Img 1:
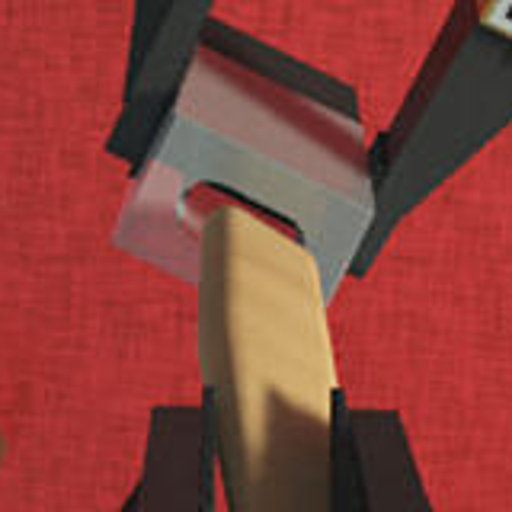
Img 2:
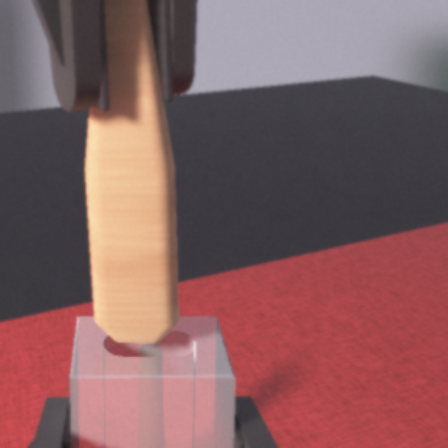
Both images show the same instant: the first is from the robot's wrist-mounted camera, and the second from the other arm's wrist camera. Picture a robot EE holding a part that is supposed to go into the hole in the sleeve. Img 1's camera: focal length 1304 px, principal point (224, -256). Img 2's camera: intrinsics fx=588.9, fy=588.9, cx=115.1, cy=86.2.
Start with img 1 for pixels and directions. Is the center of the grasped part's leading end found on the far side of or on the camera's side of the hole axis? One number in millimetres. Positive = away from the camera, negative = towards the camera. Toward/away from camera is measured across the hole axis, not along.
+0.6
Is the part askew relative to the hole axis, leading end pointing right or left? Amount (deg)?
3.2 degrees left
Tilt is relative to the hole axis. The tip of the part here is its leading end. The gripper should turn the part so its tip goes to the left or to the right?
So the tip goes to the right.
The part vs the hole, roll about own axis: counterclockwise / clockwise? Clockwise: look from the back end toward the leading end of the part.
Clockwise
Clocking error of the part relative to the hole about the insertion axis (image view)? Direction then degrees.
CW 6.2 deg
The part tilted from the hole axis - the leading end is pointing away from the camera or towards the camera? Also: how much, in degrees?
1.2 degrees away
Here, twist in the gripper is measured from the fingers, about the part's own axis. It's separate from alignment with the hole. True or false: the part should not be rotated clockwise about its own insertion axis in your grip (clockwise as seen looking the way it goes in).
True
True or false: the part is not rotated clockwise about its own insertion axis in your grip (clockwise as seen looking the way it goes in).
False
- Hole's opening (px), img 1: (241, 228)
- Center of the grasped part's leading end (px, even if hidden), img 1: (258, 239)
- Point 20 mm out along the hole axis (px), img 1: (234, 296)
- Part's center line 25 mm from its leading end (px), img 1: (264, 326)
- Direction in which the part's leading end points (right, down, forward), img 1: [0.00, -0.02, 1.00]
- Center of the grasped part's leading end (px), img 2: (137, 336)
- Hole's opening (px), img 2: (149, 343)
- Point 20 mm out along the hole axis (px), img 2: (150, 249)
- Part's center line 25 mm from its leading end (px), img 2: (132, 219)
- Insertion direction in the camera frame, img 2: [0.00, 0.99, 0.16]
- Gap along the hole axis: 1.7 mm
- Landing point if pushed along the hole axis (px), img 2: (137, 344)
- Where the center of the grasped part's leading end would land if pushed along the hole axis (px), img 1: (258, 234)
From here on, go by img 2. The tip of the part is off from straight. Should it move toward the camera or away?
toward
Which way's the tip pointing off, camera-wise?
Away from the camera.
